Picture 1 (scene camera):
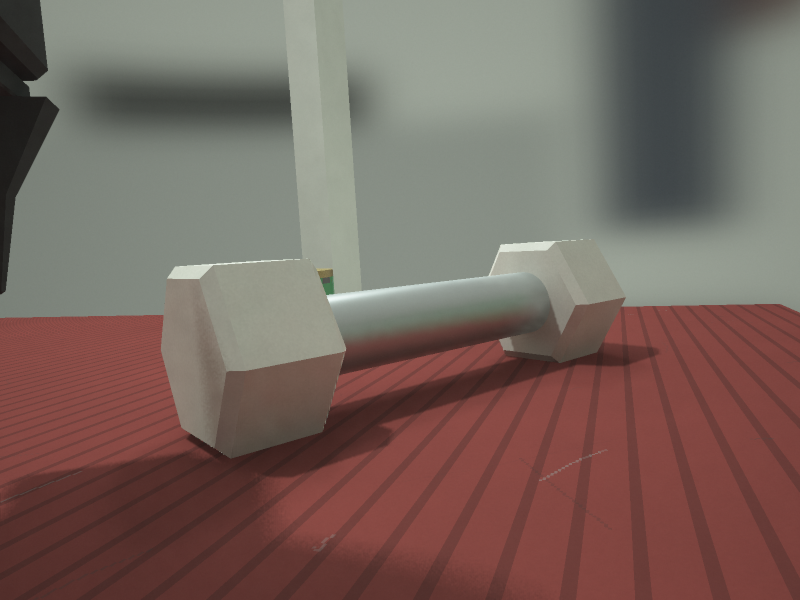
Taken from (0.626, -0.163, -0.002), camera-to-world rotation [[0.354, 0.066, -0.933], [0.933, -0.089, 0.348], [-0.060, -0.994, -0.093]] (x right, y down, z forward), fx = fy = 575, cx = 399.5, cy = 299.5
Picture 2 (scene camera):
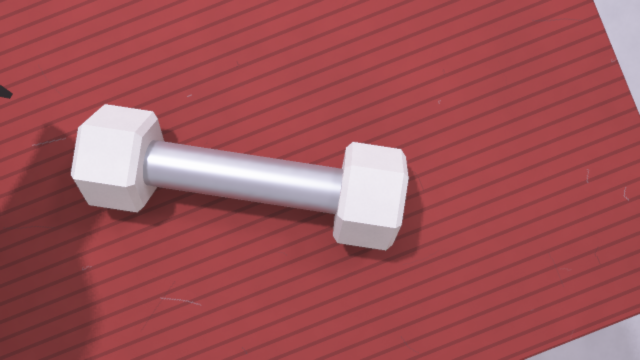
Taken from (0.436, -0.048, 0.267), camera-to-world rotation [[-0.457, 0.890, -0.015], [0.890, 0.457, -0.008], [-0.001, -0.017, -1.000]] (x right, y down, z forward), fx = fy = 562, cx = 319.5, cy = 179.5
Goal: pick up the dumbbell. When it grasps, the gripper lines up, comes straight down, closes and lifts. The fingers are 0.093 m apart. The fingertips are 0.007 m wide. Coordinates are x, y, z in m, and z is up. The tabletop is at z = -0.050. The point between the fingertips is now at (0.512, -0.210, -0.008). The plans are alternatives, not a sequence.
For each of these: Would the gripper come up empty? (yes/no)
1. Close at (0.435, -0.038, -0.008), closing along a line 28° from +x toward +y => yes
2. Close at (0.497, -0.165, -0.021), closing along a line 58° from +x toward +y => yes
